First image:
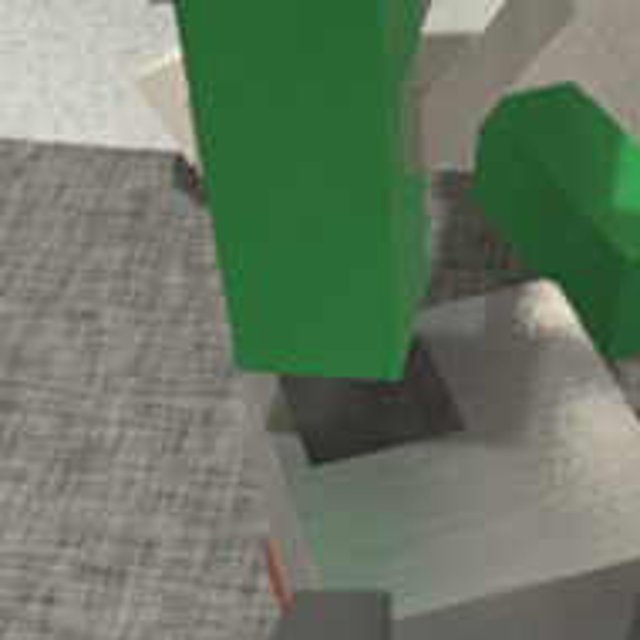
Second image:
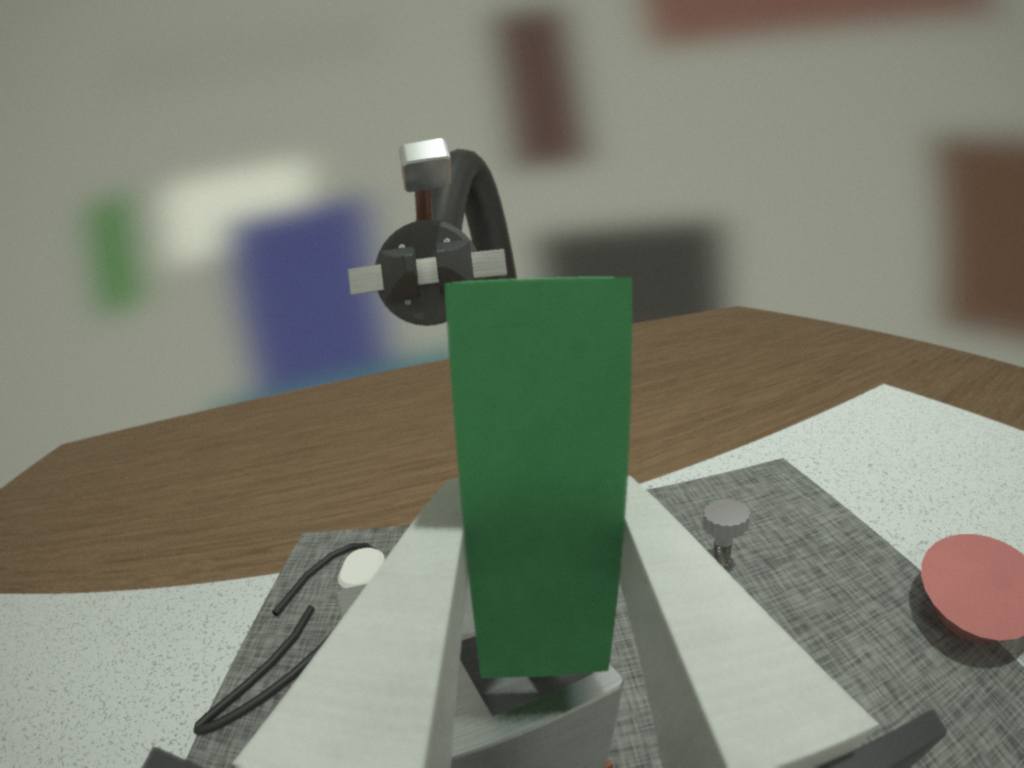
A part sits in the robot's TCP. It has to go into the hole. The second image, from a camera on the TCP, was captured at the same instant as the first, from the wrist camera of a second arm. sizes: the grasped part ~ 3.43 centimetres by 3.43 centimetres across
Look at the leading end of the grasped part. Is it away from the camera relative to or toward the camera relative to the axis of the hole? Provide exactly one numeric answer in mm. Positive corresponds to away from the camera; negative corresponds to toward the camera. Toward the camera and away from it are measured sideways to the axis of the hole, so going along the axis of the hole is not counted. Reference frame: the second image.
-3.7
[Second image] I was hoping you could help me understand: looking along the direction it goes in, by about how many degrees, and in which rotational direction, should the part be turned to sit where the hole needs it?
26° counterclockwise
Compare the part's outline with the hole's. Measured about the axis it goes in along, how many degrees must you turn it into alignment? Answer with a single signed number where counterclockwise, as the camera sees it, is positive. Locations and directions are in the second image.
+26 degrees
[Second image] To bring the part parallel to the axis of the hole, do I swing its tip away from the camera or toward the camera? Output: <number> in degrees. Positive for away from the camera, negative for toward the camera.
+1
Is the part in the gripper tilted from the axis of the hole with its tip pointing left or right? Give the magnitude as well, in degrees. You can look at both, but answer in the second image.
0°
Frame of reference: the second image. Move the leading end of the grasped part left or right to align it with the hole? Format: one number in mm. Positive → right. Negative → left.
-7.2
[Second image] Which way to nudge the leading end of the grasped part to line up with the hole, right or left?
left
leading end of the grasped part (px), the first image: (334, 322)
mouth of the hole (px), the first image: (368, 399)
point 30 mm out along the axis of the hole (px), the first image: (359, 278)
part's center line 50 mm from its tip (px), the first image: (310, 89)
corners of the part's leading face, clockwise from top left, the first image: (274, 270), (427, 275), (399, 380), (237, 371)
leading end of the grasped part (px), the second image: (541, 633)
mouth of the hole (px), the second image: (519, 660)
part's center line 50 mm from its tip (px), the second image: (540, 488)
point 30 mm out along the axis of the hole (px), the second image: (515, 594)
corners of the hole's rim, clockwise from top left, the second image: (451, 643), (540, 612), (593, 673), (492, 716)
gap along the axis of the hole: 16.5 mm
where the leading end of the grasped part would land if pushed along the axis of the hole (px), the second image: (542, 667)
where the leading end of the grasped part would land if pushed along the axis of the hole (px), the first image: (339, 386)
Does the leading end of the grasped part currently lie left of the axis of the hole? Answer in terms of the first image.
yes
